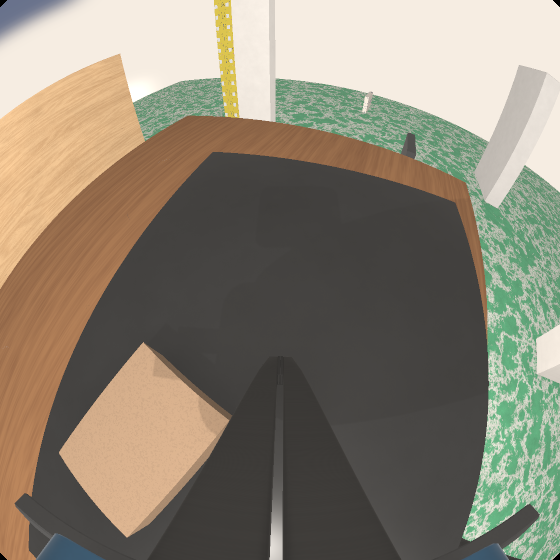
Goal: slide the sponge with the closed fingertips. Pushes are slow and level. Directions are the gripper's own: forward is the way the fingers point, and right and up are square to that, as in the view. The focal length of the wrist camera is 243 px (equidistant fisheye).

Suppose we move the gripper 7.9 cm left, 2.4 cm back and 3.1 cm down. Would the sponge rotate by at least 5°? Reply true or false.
true

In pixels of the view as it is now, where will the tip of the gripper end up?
(147, 410)

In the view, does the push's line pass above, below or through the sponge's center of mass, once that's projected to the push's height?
Above it
